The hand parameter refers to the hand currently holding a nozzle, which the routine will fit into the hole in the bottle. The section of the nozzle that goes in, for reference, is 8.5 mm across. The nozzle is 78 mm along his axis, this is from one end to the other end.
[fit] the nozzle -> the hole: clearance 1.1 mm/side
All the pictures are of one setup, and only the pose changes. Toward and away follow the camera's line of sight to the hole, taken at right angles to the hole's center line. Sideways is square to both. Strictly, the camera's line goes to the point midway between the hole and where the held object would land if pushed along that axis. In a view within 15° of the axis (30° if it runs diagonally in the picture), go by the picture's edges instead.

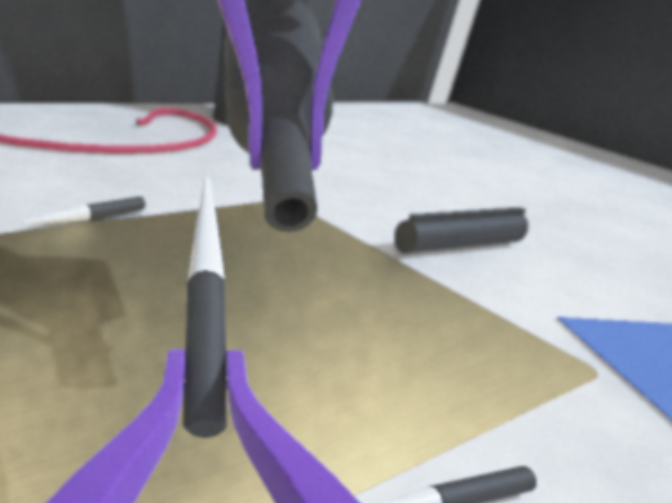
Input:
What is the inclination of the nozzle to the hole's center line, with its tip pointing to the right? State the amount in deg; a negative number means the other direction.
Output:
0
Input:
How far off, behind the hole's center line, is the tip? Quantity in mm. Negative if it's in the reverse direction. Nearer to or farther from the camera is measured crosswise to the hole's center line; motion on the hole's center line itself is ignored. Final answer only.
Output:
-17.5
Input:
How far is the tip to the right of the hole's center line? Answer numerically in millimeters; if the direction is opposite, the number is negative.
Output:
-23.2
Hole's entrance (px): (291, 212)
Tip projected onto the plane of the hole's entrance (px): (206, 169)

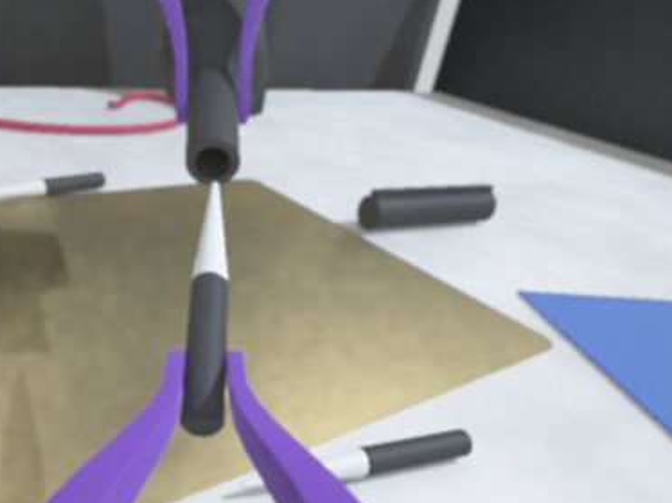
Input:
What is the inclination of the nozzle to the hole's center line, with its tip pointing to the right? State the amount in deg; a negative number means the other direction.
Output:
2
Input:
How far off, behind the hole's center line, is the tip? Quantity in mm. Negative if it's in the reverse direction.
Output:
-1.3
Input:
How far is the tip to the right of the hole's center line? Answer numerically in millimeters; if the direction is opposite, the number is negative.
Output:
0.6
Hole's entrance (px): (212, 163)
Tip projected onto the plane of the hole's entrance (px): (214, 159)

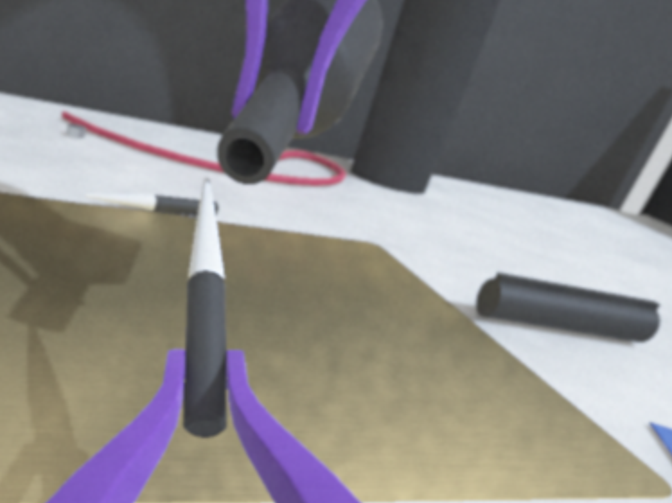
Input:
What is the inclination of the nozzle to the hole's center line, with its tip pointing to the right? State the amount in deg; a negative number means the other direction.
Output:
-21
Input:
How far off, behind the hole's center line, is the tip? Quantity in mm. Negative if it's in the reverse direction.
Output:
11.4
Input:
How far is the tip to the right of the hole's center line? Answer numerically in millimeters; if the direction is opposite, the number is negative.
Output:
-4.9
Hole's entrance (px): (244, 157)
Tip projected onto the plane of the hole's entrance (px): (208, 177)

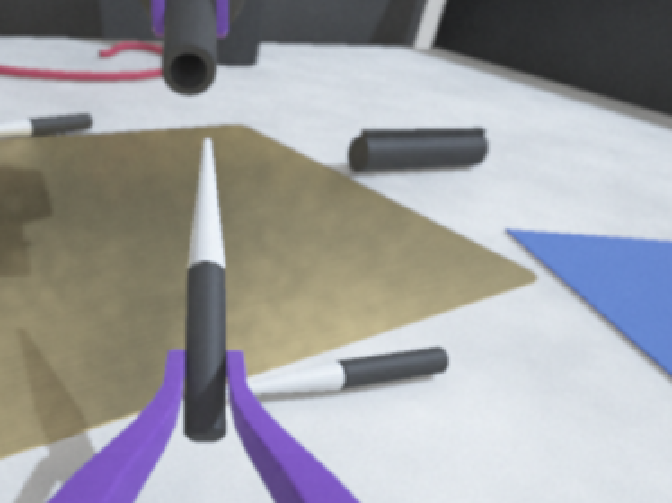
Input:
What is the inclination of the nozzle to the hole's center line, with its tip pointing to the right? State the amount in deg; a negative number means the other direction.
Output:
0
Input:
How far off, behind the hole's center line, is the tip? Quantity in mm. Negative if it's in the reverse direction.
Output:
-0.7
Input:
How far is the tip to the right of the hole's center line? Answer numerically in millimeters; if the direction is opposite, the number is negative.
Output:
5.3
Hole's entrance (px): (188, 71)
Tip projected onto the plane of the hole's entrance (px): (207, 69)

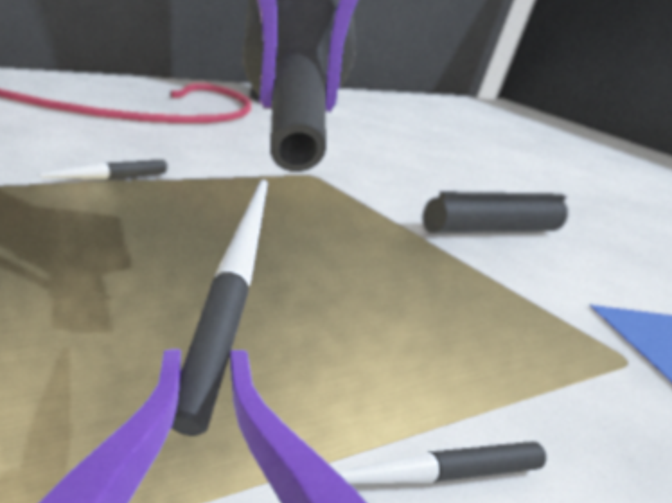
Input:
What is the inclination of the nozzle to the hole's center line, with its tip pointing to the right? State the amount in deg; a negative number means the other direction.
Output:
9
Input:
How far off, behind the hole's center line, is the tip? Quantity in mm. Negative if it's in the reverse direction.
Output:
1.0
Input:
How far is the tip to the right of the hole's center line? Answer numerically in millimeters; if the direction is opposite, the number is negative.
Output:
-9.1
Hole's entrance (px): (298, 149)
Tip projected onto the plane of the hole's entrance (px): (265, 152)
